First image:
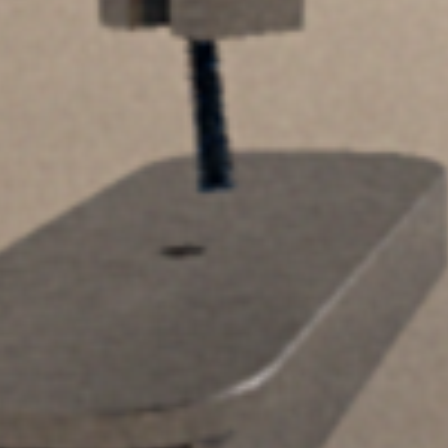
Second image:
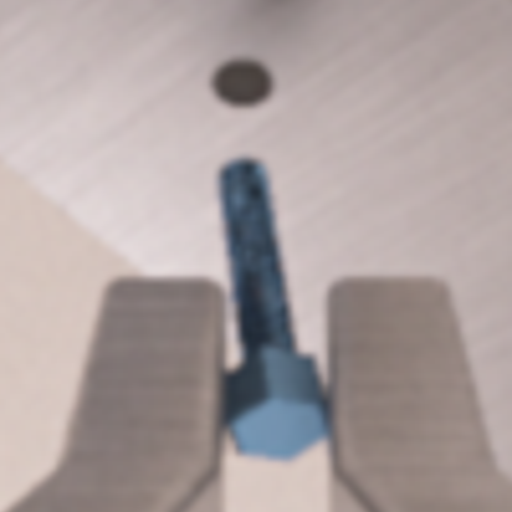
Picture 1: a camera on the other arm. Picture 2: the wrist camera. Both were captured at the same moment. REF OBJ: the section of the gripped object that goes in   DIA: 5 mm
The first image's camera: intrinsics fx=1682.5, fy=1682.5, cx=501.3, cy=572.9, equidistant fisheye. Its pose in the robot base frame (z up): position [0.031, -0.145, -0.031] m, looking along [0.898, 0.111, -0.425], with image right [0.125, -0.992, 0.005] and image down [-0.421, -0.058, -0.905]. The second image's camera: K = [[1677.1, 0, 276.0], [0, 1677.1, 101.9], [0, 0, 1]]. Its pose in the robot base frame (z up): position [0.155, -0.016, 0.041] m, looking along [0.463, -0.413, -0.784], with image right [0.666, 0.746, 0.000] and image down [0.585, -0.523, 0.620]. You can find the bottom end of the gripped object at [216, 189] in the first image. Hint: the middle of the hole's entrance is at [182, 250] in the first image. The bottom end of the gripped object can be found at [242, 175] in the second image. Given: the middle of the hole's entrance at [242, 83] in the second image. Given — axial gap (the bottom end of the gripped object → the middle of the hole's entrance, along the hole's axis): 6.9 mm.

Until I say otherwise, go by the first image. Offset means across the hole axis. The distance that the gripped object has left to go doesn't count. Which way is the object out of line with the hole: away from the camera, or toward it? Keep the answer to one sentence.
It is out of line away from the camera.
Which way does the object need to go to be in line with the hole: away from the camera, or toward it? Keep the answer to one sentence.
It needs to go toward the camera.
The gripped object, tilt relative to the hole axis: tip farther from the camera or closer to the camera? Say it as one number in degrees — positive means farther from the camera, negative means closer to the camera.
-6
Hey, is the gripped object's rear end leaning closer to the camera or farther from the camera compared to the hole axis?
Farther
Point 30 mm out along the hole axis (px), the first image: [171, 8]
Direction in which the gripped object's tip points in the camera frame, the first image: [0.06, 0.94, 0.34]
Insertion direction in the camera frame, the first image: [-0.01, 0.91, 0.43]
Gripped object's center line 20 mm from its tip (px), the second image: [266, 336]
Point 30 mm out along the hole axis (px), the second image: [236, 317]
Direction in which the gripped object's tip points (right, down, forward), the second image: [-0.11, -0.63, 0.77]
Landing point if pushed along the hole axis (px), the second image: [243, 127]
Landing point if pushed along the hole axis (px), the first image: [218, 243]
